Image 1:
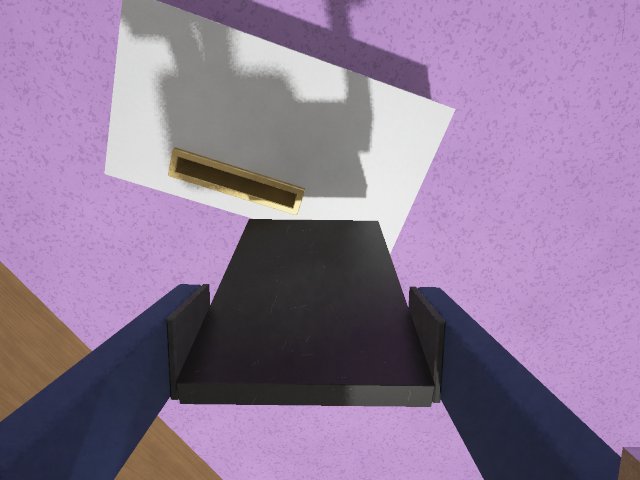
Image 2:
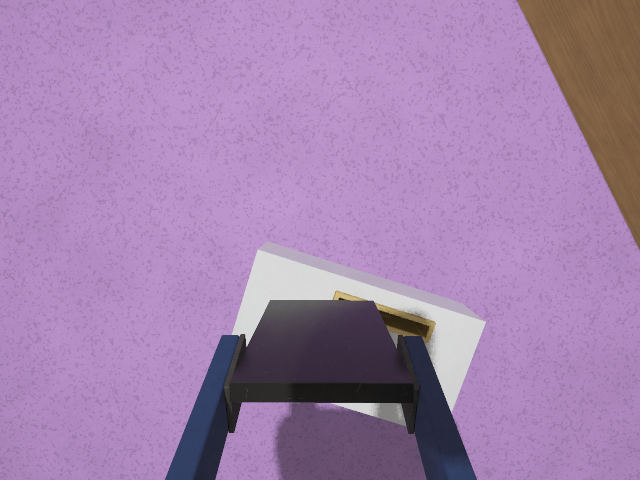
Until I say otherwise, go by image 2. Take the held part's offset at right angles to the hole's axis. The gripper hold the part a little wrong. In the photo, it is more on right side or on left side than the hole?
Left side

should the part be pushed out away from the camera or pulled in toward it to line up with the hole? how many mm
pushed out away from the camera, 21.0 mm

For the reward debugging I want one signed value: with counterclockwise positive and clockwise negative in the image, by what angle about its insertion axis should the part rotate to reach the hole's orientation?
-18°
